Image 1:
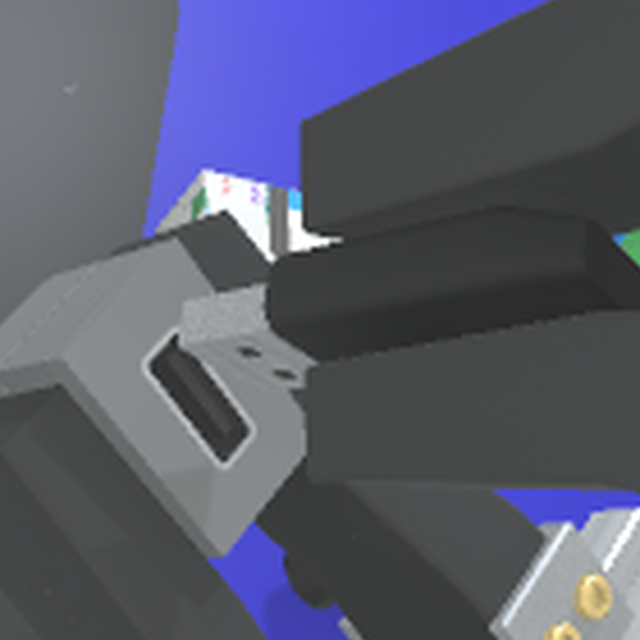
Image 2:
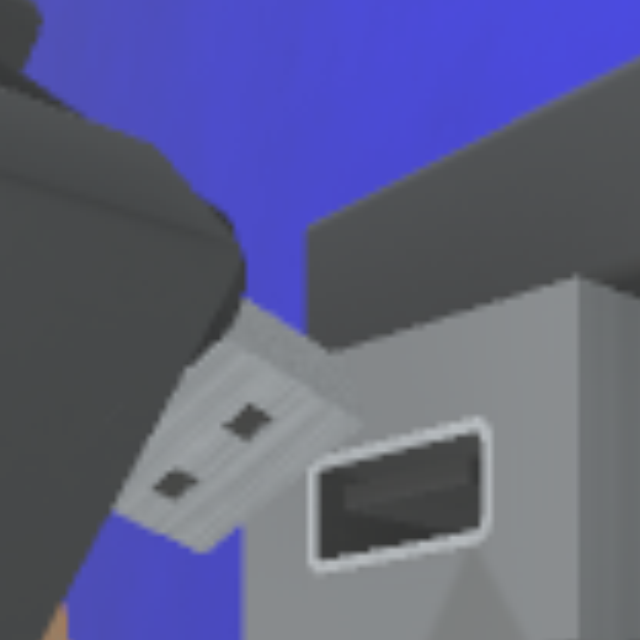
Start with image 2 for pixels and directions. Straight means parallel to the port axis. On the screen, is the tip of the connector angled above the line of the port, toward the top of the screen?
No
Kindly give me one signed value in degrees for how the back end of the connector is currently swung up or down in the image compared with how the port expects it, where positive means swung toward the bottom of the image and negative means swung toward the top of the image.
-12°
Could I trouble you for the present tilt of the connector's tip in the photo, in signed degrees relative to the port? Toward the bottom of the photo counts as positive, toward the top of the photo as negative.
+12°
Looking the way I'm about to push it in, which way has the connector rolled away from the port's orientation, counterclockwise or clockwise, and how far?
Counterclockwise, 29°.
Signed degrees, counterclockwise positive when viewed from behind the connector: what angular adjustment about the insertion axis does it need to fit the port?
-29
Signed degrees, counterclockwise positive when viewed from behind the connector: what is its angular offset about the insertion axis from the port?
+29
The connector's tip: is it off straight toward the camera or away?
Away, by 4°.
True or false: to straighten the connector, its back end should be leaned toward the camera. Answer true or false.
false
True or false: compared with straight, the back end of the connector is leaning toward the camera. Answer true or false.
true
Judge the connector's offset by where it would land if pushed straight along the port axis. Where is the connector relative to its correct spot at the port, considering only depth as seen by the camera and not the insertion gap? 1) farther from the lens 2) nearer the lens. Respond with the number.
1
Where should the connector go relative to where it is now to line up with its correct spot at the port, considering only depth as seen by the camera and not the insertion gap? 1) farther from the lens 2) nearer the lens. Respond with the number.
2
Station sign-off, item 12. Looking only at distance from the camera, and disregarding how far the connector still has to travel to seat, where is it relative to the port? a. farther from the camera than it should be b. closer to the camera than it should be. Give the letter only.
a
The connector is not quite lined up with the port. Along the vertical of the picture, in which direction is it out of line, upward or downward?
Upward
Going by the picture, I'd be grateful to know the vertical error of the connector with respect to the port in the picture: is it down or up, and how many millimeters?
Up, 0.6 mm
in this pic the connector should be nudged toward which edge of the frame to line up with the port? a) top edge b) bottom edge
b
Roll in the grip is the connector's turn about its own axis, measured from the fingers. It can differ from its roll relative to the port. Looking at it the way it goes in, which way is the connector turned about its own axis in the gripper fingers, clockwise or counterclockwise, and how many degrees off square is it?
16° clockwise
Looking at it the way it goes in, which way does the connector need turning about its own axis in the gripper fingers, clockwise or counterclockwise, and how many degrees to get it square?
16° counterclockwise
